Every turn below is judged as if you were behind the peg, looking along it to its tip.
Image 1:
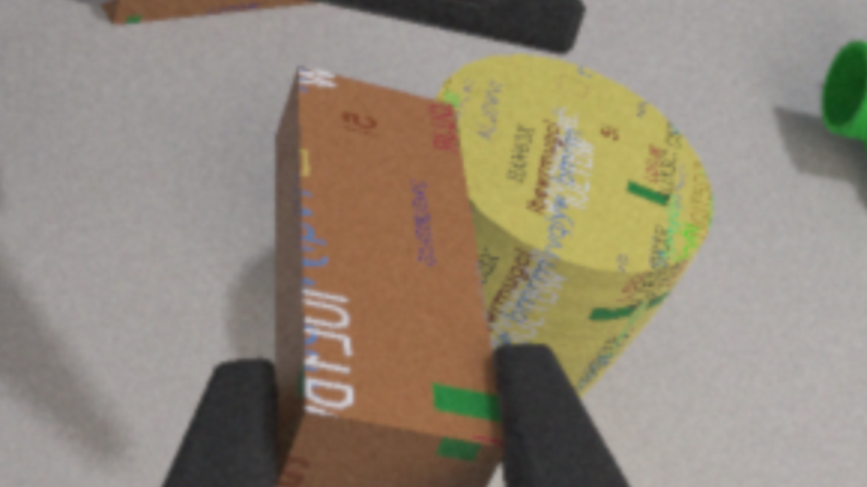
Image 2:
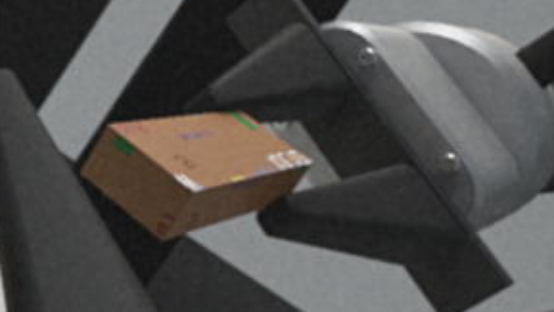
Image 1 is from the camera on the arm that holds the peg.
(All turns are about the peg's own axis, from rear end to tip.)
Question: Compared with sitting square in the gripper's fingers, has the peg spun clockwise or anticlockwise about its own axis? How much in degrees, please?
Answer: clockwise, 20 deg

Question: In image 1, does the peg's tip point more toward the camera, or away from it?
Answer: away
